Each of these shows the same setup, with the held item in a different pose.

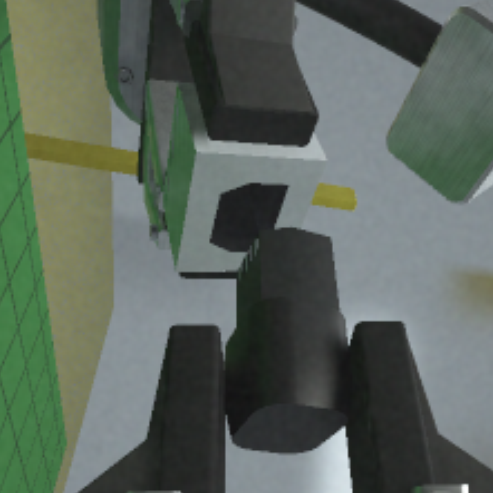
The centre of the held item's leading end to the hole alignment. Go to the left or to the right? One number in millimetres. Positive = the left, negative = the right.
3.7
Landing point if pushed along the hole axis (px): [263, 214]
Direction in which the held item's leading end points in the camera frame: [-0.02, -0.85, 0.53]

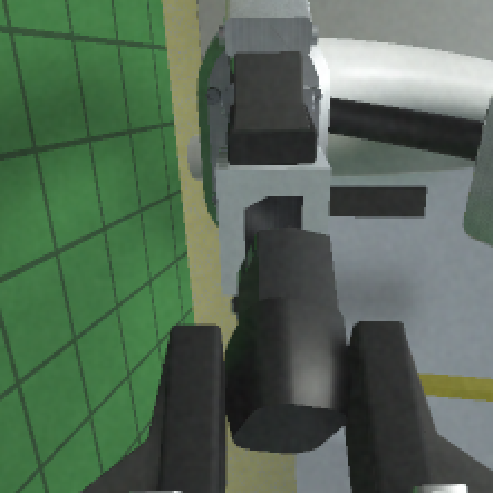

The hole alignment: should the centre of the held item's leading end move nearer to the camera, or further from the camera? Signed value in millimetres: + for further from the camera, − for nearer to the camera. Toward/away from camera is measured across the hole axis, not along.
4.3

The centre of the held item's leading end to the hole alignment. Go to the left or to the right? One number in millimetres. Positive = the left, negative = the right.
0.6
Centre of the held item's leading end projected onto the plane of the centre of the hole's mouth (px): [273, 217]
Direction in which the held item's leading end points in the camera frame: [-0.02, -0.85, 0.53]

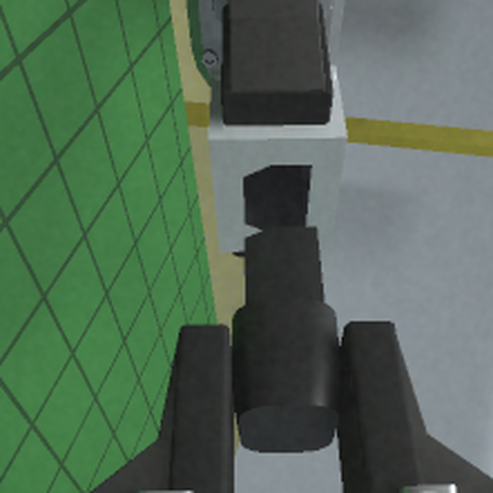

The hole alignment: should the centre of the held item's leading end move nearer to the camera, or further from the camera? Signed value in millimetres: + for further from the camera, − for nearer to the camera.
0.0

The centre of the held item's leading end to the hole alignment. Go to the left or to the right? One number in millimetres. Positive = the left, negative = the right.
0.0
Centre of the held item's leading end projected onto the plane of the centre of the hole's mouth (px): [276, 201]
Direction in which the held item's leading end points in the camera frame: [-0.02, -0.85, 0.53]

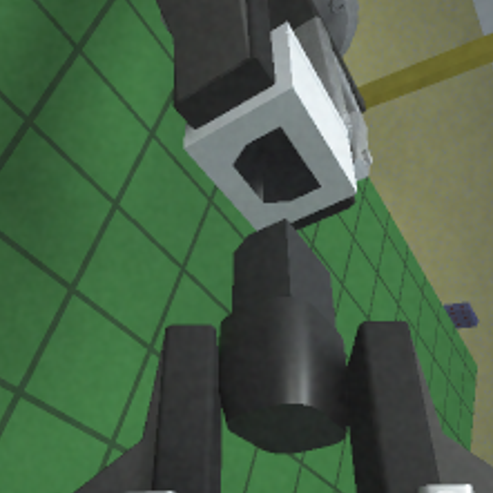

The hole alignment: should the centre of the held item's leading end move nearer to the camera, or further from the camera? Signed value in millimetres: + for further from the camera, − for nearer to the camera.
0.0

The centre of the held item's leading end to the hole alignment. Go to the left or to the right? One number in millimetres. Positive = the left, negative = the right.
0.0
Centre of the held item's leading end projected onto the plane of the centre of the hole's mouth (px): [274, 172]
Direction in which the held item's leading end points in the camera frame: [-0.02, -0.85, 0.53]

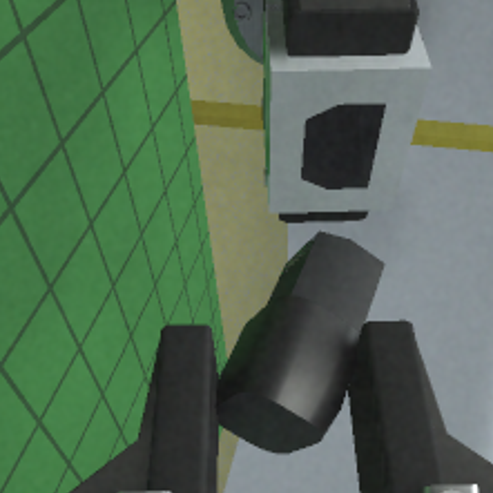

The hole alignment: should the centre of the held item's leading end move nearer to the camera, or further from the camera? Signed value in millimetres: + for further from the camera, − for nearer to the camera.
-13.9

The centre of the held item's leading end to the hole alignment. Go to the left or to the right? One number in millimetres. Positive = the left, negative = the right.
-4.8
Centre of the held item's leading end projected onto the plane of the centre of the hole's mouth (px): [322, 210]
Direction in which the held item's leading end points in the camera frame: [0.36, -0.79, 0.50]

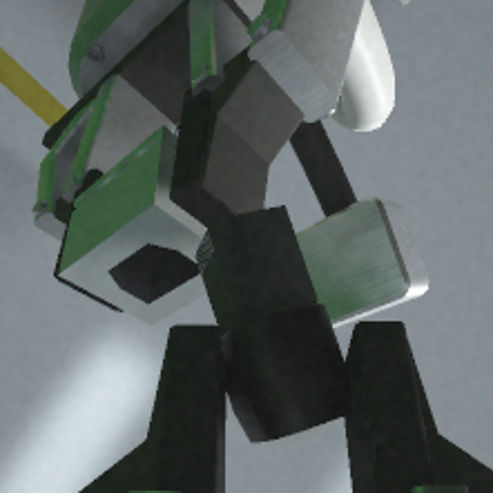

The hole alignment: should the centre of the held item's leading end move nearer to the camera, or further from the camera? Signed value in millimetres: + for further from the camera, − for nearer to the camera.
20.8

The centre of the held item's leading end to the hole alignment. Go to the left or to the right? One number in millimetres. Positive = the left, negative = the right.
14.9
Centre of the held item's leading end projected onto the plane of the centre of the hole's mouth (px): [235, 205]
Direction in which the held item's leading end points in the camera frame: [-0.31, -0.94, 0.11]

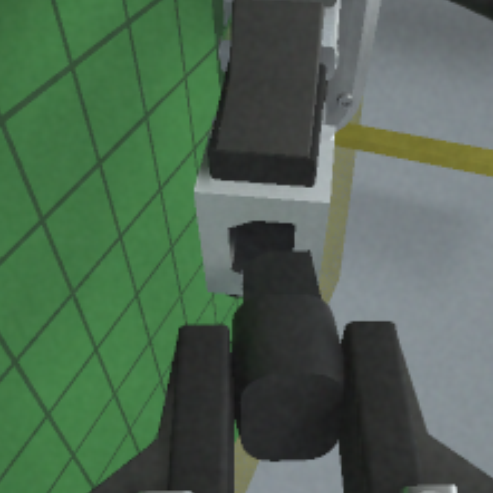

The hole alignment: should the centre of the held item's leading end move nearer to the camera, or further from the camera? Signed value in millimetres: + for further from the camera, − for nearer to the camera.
-0.4

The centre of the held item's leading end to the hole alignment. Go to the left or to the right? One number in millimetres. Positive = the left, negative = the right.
3.8
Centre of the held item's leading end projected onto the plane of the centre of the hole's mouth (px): [279, 256]
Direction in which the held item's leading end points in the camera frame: [-0.05, -0.64, 0.77]
